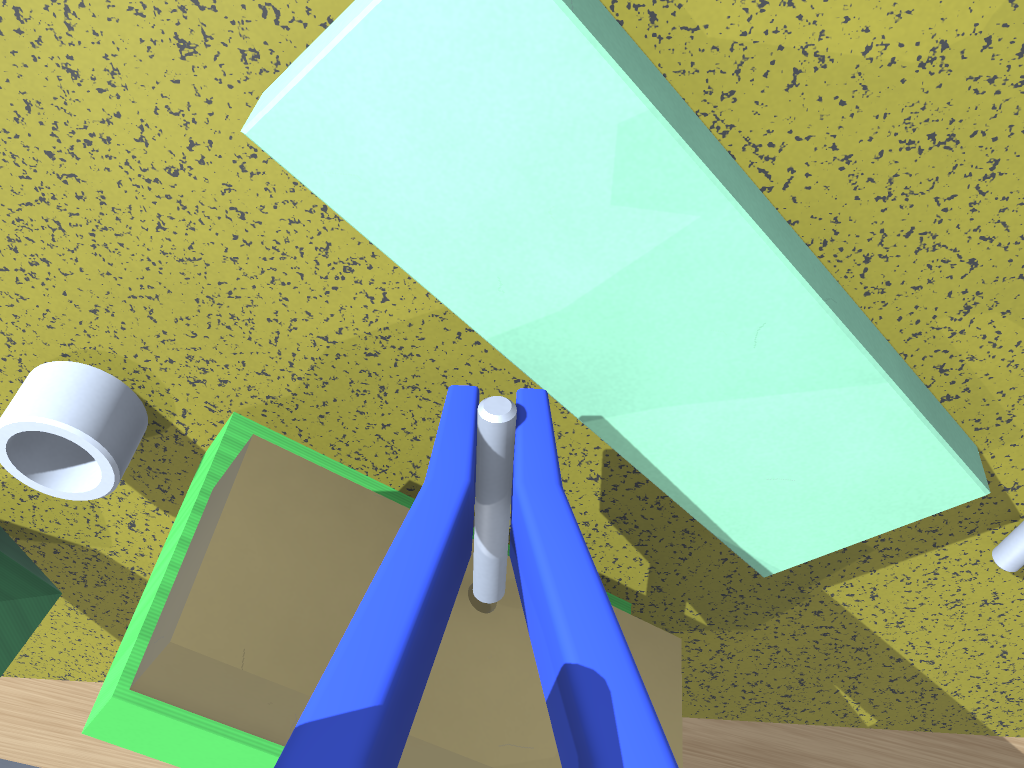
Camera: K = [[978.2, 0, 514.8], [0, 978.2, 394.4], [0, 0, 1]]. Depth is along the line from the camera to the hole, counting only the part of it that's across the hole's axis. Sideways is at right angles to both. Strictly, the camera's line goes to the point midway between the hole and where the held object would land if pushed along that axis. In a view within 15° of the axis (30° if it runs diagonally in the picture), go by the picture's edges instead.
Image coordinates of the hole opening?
x=482, y=597
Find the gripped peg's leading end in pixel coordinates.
x=488, y=592
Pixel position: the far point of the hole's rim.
x=492, y=589
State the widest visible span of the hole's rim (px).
34 px
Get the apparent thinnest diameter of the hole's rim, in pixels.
26 px
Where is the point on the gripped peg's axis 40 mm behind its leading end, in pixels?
x=496, y=427
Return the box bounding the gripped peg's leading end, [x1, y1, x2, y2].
[477, 582, 500, 602]
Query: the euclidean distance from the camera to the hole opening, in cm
17.4 cm
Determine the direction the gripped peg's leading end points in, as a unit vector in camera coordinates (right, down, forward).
[-0.05, 0.74, 0.68]
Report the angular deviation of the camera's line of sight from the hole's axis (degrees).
41.4°
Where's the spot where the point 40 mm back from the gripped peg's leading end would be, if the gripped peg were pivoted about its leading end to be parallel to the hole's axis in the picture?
x=633, y=480
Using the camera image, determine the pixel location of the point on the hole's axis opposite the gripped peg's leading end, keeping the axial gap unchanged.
x=488, y=592
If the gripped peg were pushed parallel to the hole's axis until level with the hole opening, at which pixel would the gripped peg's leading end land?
x=482, y=597
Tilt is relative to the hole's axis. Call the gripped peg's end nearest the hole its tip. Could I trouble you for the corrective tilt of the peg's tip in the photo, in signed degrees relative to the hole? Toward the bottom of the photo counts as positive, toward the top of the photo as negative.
-26.9°
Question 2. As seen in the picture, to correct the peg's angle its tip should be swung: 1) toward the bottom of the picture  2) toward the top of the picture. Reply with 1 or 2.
2
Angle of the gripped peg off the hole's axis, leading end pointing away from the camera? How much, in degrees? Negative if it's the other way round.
16.9
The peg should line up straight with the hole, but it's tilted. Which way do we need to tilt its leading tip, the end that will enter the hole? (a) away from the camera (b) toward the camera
b
